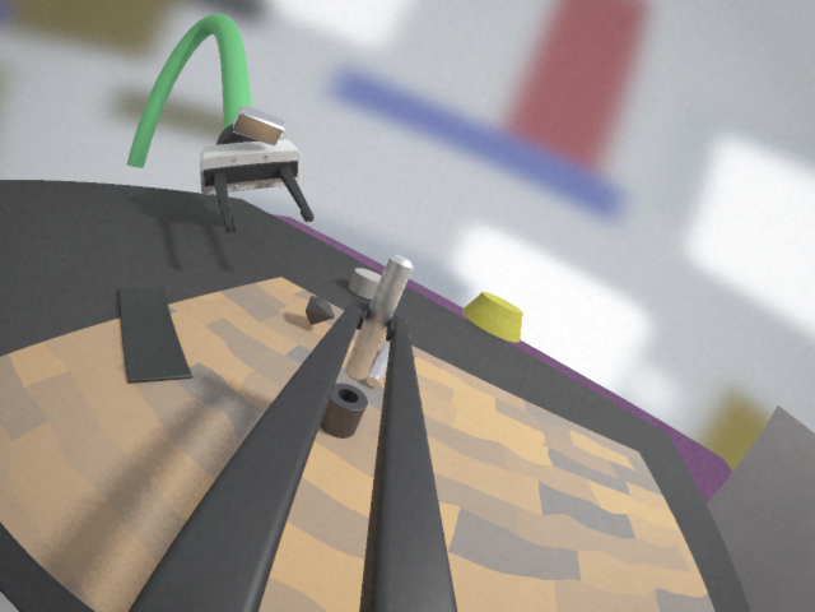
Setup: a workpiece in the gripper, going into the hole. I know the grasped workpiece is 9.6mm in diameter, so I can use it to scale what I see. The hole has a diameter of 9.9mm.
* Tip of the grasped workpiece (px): [354, 375]
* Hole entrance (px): [348, 395]
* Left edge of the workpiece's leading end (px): [347, 372]
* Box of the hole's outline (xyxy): [338, 388, 358, 402]
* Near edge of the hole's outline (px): [346, 401]
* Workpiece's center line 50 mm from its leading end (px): [399, 266]
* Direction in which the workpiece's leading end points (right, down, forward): [-0.39, 0.88, 0.28]
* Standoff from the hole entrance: 15.2 mm
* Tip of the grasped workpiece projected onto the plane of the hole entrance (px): [343, 402]
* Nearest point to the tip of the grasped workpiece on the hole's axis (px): [359, 369]
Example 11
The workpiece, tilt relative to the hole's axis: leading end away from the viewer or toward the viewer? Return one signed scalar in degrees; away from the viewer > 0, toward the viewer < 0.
0
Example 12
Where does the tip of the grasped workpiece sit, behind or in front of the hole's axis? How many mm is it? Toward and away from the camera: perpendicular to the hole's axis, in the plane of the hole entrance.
In front, 6.1 mm
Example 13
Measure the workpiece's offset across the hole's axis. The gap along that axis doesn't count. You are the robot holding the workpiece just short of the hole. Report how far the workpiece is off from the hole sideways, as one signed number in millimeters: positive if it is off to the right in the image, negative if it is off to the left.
-0.9 mm
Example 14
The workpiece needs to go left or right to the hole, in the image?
Right
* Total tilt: 0 deg
